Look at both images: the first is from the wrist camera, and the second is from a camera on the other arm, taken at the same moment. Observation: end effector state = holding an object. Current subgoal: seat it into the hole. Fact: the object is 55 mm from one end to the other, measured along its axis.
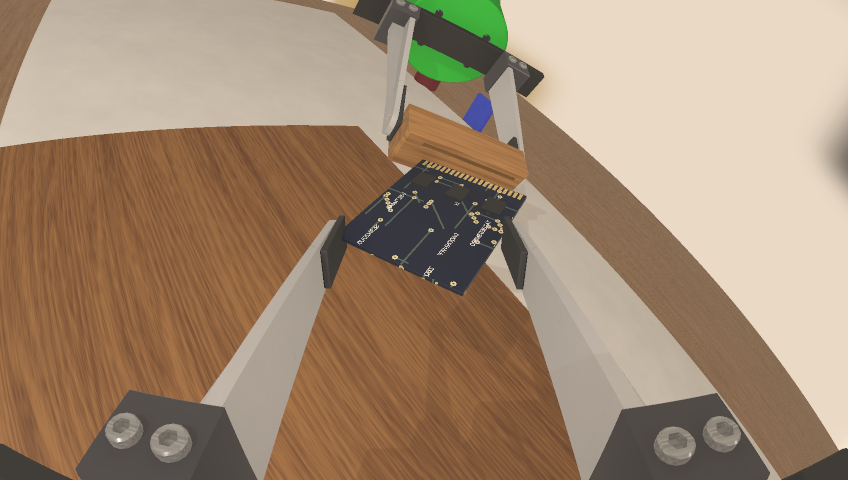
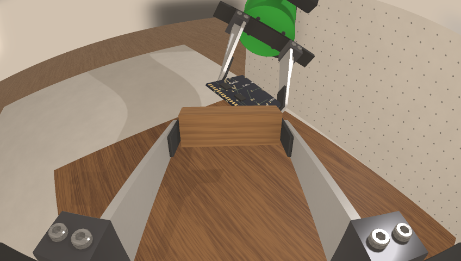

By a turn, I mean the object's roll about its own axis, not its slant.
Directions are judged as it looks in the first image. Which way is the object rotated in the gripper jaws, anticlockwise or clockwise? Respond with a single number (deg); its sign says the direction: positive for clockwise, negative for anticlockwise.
+3
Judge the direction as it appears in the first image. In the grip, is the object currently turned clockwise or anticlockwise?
clockwise
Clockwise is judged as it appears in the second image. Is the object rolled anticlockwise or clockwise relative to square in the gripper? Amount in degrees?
3° anticlockwise
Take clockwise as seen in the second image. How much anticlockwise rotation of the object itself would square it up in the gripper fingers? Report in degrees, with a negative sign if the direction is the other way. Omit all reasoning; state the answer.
-3
